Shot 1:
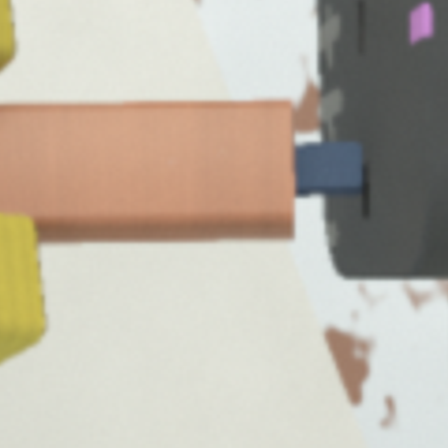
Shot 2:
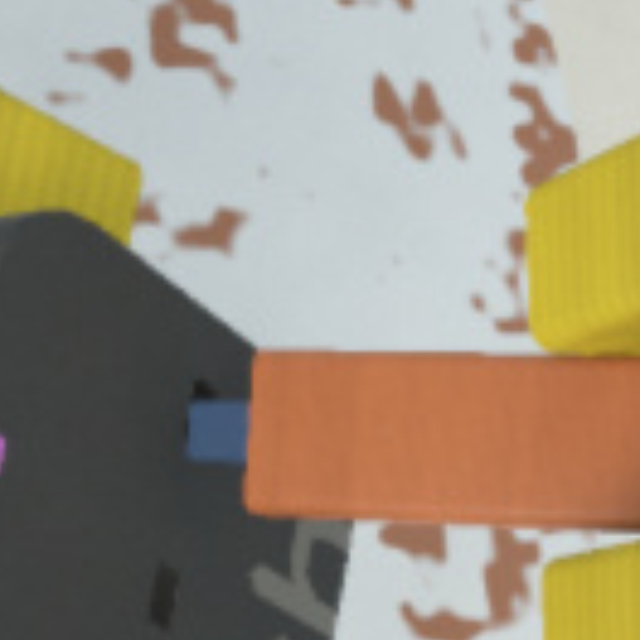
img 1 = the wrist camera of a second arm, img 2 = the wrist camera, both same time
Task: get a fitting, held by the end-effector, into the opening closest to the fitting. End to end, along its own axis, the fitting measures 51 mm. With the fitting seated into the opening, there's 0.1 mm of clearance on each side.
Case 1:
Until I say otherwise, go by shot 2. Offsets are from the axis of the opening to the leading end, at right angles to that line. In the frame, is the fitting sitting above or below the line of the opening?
Below
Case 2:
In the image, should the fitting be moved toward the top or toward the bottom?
Top
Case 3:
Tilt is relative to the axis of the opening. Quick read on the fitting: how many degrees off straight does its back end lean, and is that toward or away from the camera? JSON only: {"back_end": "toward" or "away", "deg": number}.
{"back_end": "away", "deg": 9}
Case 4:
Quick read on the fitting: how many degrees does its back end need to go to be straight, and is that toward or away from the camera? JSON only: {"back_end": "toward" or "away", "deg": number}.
{"back_end": "toward", "deg": 9}
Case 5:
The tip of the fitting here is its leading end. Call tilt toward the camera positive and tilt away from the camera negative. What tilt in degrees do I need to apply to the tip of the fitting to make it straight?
-9°
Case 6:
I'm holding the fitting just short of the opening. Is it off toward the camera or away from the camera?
It's off toward the camera.
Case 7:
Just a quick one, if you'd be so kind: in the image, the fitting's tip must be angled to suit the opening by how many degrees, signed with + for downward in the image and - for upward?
+5°
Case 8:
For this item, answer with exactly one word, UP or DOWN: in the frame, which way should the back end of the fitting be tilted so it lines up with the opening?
UP
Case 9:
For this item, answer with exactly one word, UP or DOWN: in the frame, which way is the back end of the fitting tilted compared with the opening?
DOWN
